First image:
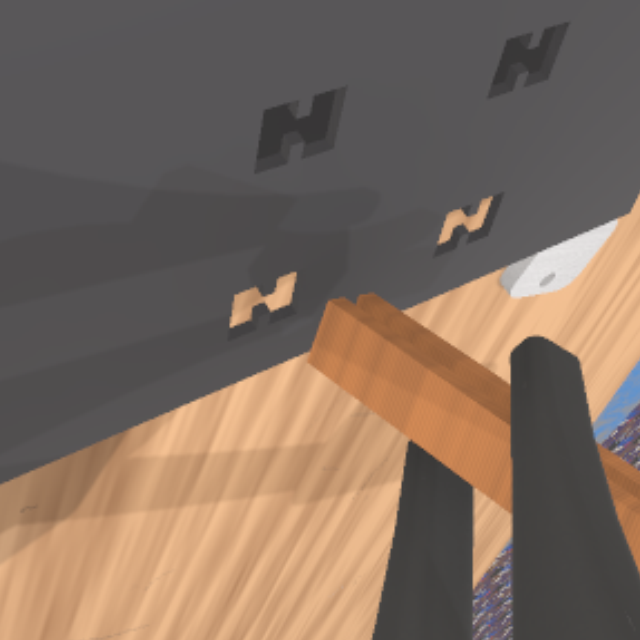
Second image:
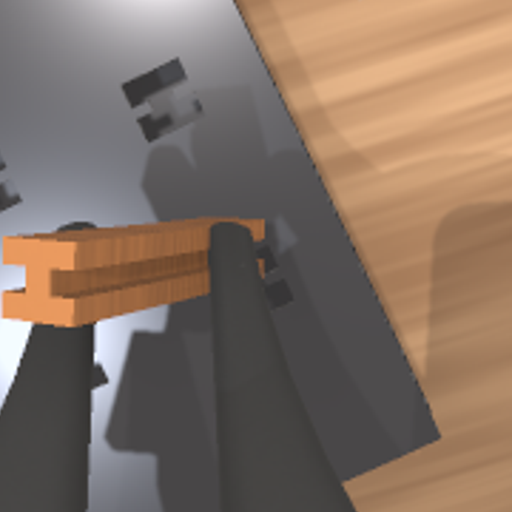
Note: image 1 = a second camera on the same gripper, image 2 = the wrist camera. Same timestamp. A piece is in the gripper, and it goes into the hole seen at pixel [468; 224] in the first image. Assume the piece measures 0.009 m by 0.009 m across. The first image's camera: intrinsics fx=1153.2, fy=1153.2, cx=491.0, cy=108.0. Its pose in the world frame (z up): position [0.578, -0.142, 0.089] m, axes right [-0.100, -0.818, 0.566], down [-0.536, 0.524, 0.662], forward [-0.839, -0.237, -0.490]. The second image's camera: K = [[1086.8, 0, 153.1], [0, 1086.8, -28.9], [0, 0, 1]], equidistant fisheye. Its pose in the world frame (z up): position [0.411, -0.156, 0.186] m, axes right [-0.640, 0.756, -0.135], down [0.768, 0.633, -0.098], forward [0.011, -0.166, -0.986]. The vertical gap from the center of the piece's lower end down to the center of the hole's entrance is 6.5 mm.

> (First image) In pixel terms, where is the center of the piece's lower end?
(340,326)

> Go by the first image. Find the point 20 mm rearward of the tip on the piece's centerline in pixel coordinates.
(453,406)

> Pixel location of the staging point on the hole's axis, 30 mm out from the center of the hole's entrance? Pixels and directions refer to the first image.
(594,385)

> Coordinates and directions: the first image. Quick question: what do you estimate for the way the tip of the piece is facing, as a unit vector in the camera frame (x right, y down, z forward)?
[-0.76, -0.39, 0.52]

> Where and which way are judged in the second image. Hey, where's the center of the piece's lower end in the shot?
(236,247)

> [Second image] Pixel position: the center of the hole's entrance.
(162,100)

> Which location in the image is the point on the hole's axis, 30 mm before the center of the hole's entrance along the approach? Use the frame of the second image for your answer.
(133,104)

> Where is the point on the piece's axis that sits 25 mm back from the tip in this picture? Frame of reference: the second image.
(163,260)

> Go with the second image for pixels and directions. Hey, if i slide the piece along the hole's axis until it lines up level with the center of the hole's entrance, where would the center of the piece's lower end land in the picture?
(238,241)

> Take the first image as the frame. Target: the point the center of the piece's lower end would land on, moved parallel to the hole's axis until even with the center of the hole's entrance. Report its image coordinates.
(316,290)

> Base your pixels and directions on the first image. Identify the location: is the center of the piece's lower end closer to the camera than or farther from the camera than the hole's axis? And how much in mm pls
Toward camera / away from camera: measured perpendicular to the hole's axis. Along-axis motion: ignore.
11.8 mm closer

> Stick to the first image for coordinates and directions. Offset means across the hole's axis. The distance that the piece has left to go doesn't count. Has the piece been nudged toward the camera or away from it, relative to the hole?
Toward it

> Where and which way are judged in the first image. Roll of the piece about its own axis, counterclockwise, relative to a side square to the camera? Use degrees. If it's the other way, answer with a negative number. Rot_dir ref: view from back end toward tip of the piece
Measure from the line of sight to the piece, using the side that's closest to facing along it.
28

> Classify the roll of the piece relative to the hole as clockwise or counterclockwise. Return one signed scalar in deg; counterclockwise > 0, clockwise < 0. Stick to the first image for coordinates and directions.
-26

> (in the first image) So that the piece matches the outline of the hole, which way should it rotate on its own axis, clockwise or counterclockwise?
Counterclockwise

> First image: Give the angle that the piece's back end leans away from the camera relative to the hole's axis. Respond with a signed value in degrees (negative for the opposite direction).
-7

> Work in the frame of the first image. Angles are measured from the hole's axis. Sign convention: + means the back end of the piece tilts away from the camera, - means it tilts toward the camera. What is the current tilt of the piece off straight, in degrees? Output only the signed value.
-7

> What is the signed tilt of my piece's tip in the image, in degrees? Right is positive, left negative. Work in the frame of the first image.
-18°

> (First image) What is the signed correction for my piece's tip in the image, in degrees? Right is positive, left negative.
18°

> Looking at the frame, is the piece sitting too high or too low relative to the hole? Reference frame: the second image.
Too low
